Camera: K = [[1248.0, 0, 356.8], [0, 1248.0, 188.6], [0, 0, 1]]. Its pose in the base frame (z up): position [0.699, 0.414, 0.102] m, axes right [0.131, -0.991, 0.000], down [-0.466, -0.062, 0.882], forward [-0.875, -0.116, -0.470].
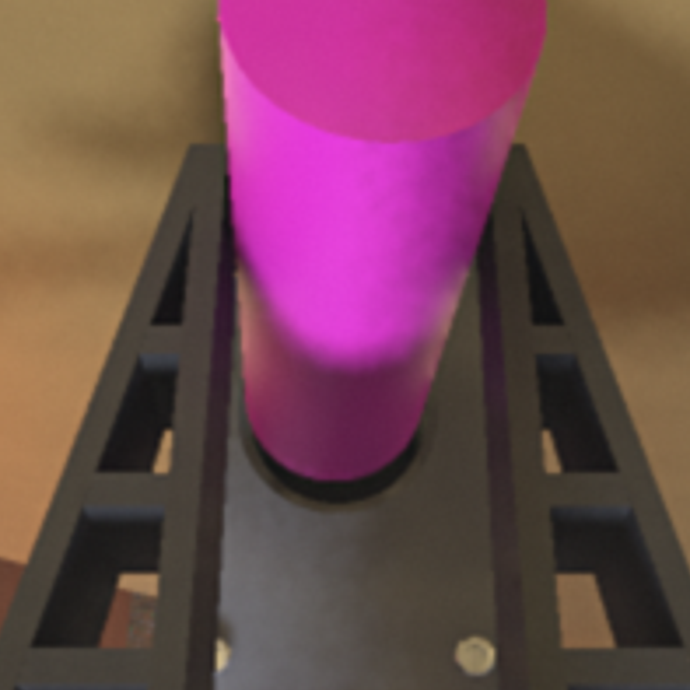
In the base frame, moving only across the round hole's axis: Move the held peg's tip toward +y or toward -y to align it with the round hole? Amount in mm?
-y, 0.5 mm
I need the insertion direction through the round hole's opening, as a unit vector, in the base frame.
[-0.99, -0.13, 0.00]
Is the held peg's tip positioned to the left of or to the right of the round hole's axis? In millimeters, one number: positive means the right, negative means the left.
-0.5
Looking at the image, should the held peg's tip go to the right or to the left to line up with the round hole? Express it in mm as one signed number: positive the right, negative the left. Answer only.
0.5
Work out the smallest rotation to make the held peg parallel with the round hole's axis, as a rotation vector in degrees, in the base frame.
[0, 0, 3]
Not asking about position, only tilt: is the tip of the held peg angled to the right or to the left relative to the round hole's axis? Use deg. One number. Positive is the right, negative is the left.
-3
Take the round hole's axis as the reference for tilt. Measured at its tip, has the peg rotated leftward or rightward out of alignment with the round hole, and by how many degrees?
Leftward, 3°
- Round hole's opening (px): x=338, y=413
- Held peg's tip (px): x=334, y=392
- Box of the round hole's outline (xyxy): [250, 332, 425, 500]
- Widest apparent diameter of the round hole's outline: 175 px
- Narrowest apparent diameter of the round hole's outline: 168 px
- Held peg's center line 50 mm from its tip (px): x=350, y=260
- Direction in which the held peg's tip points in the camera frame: [-0.06, 0.47, 0.88]
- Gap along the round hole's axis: 10.3 mm
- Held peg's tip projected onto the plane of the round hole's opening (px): x=335, y=413
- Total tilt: 3°
